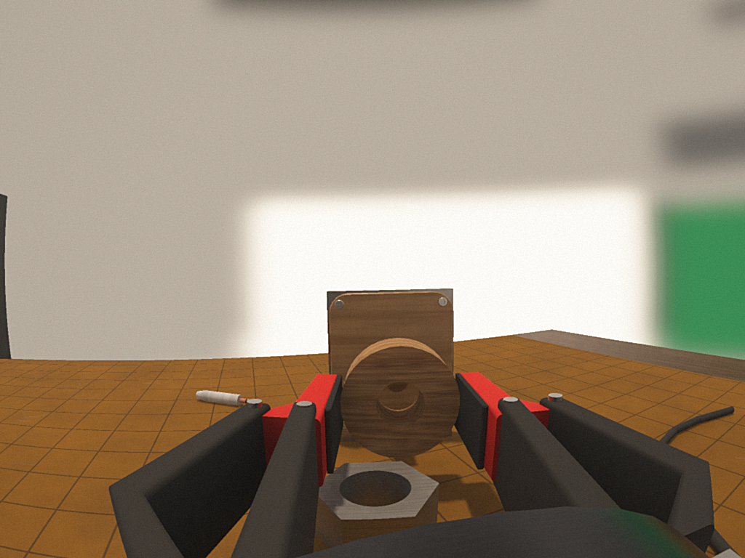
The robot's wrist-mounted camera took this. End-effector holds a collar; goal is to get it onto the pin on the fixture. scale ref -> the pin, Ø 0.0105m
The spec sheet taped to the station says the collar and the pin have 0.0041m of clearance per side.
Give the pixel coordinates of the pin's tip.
[397, 381]
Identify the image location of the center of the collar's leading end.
[397, 389]
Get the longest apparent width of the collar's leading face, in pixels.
106
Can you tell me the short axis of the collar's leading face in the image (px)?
99
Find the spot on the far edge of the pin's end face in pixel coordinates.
[400, 391]
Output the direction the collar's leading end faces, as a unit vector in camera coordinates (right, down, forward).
[0.01, -0.01, 1.00]
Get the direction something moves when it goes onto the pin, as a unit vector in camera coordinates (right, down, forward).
[-0.04, -0.02, 1.00]
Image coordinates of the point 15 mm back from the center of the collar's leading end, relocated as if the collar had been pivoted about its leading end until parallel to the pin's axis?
[401, 400]
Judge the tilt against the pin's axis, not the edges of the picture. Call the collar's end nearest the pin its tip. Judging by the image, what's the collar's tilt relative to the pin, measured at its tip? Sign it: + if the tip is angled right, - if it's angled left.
2.4°
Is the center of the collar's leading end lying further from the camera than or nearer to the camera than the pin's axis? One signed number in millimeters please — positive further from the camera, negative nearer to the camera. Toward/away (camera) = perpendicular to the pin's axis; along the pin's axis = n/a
0
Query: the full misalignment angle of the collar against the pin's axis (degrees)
2.9
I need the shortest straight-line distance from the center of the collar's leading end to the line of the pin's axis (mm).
1
